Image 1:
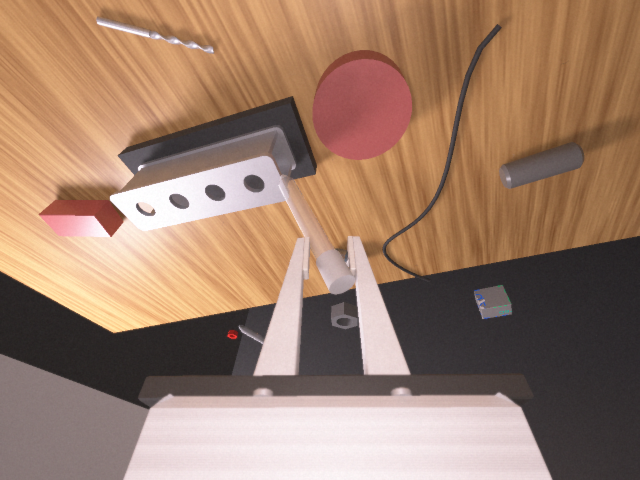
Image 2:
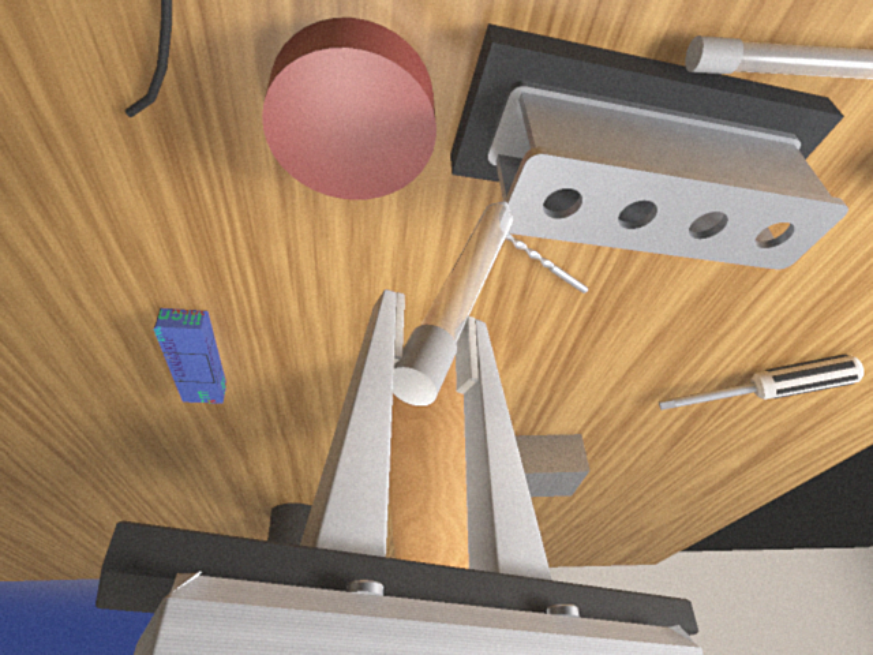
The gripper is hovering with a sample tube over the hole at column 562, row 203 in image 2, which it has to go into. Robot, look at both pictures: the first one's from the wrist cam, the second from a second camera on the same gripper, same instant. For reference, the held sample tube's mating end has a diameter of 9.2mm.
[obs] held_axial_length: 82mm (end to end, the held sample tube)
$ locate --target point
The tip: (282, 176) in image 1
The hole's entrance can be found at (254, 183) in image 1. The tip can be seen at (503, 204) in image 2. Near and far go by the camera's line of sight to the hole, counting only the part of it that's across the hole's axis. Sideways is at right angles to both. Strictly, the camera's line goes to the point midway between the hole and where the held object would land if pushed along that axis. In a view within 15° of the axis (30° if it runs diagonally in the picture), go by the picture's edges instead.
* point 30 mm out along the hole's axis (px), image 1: (241, 216)
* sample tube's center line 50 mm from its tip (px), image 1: (313, 231)
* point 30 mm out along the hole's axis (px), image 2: (582, 273)
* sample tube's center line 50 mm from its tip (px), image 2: (457, 297)
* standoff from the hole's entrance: 2.3 mm
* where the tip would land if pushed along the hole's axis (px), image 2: (503, 199)
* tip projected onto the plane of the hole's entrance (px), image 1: (283, 174)
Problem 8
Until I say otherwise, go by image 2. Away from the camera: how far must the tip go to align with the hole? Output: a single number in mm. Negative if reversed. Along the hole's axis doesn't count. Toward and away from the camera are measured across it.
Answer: 8.5
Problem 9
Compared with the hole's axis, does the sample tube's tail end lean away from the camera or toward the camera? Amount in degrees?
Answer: toward, 19°
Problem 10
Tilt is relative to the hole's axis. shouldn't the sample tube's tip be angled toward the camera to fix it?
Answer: yes
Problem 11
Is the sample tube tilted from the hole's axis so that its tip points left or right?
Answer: right
